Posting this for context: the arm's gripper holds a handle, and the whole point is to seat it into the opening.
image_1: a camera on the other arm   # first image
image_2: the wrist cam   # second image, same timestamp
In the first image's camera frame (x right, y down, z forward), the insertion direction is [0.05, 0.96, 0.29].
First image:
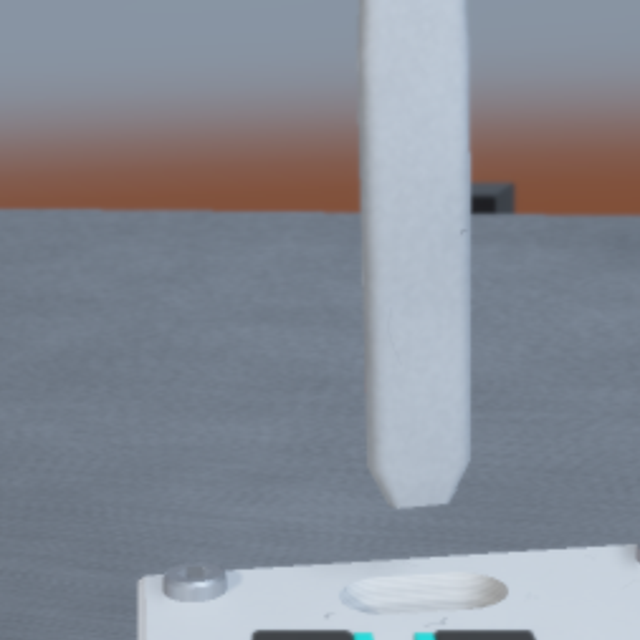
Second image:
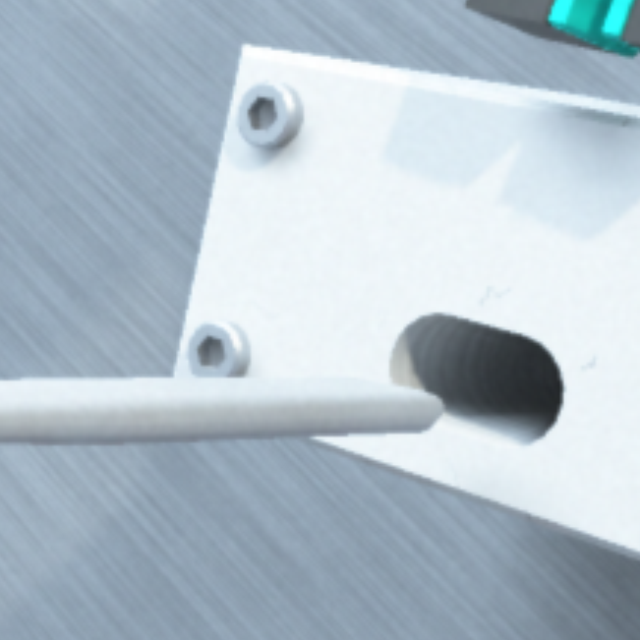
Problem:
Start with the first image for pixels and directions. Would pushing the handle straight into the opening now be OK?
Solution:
No. Roll the handle 5.9° clockwise, as seen from its tail end. Then guide it straight in.
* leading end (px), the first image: [419, 502]
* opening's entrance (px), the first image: [423, 592]
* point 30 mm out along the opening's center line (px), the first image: [419, 271]
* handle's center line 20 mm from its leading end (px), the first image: [416, 288]
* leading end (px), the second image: [410, 403]
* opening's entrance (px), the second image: [473, 379]
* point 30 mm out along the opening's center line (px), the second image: [245, 383]
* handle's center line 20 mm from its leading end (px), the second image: [255, 407]
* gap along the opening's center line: 8.1 mm
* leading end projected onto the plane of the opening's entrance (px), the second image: [467, 401]
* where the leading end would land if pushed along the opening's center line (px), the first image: [420, 585]
